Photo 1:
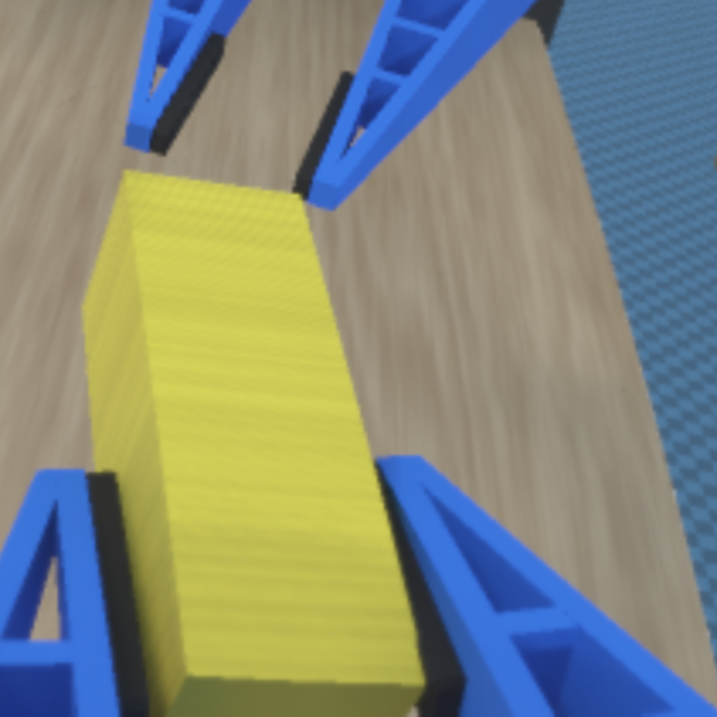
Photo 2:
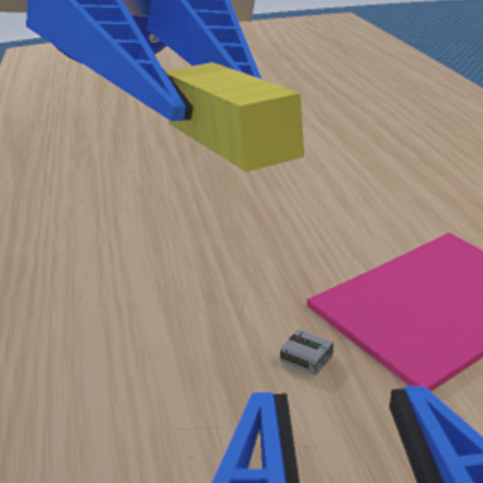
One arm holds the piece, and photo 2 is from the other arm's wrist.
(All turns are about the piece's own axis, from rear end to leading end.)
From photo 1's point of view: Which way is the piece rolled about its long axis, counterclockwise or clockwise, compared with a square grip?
Clockwise

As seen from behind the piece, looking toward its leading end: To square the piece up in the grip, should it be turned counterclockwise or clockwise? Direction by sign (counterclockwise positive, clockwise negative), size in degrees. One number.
11

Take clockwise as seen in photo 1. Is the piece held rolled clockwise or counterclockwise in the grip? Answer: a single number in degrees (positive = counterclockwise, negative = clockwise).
-11

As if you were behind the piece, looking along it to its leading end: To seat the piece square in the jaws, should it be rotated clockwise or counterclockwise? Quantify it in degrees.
11° counterclockwise
